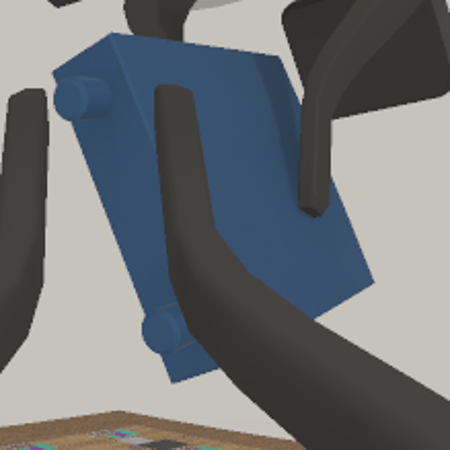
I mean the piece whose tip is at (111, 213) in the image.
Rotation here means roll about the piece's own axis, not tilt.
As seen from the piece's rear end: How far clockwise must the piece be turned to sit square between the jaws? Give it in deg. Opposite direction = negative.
-16
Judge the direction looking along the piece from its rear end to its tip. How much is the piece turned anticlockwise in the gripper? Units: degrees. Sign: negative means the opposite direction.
-16
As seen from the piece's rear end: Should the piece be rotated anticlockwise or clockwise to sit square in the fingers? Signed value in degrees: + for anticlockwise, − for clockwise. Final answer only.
16
